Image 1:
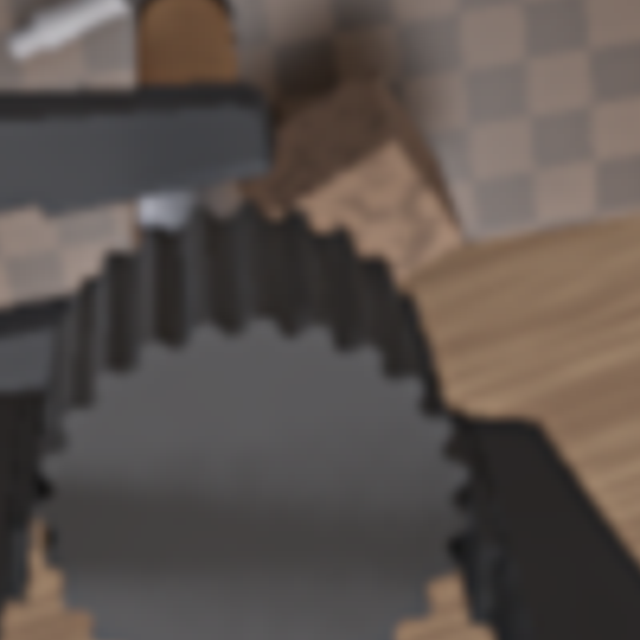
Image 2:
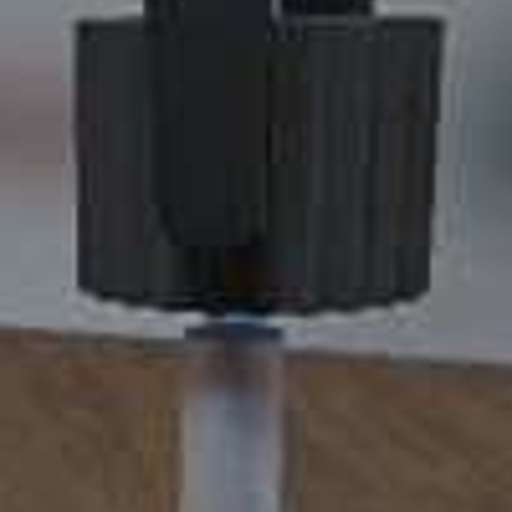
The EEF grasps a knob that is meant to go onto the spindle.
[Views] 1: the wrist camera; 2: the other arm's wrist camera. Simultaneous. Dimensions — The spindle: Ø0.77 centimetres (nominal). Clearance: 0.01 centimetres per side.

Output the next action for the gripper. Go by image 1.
Shift the knob 2.7 mm to the left and 1.0 mm toward the viewer. Then push it straight on.
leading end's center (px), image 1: (239, 381)
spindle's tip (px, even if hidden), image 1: (198, 352)
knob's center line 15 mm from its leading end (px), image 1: (248, 484)
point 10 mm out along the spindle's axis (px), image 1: (201, 417)
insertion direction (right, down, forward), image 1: [0.03, -0.49, 0.87]
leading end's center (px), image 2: (252, 285)
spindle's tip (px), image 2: (234, 332)
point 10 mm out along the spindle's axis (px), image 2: (237, 197)
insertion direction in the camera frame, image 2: [0.00, 0.94, 0.35]
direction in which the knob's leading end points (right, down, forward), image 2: [0.01, 0.94, 0.34]
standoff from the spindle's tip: 3.1 mm
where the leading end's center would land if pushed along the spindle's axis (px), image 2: (250, 325)
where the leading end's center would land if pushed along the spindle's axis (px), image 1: (237, 362)
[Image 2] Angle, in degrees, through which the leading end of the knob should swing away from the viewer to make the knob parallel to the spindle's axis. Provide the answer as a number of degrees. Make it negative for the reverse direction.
+0.2
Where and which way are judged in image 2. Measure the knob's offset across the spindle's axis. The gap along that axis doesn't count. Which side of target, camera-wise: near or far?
Far.
